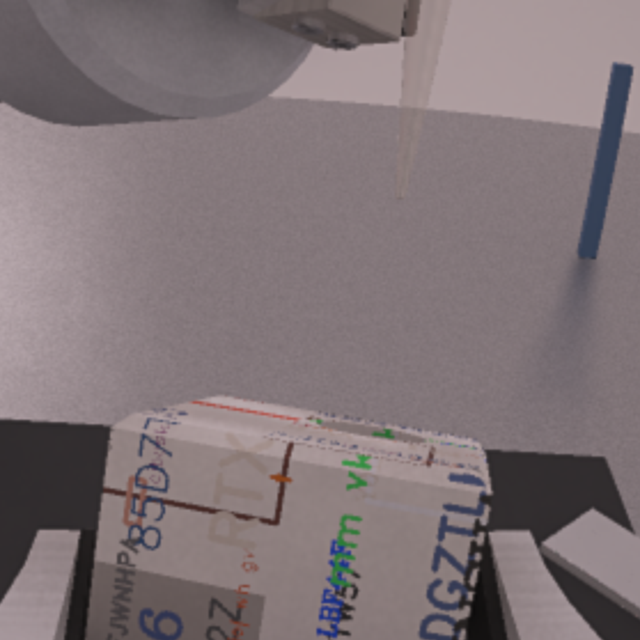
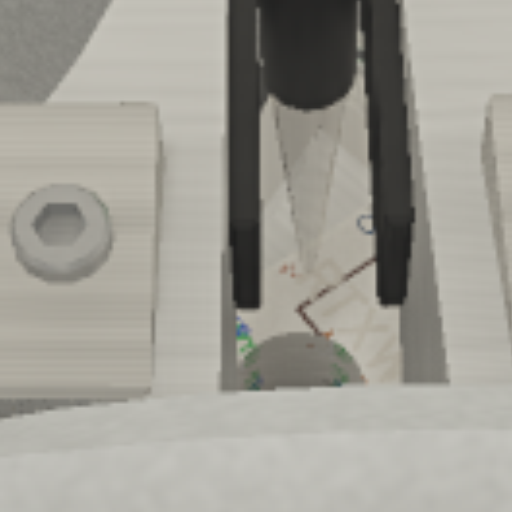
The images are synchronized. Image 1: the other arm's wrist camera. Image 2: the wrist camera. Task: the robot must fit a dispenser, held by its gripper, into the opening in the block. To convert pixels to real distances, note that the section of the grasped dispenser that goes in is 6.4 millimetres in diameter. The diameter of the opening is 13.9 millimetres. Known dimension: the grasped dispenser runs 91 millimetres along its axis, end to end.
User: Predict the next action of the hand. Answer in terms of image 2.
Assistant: It's lined up and straight, so guide it straight in.
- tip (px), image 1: (399, 198)
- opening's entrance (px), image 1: (371, 431)
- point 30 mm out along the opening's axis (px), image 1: (409, 188)
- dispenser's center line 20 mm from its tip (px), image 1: (422, 42)
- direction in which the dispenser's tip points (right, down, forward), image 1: [-0.15, 0.98, 0.12]
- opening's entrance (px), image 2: (298, 390)
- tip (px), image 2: (309, 267)
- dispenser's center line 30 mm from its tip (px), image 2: (308, 84)
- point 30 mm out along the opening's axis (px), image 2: (298, 255)
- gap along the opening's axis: 28.4 mm
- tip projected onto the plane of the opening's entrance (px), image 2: (308, 393)
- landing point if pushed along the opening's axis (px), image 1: (363, 430)
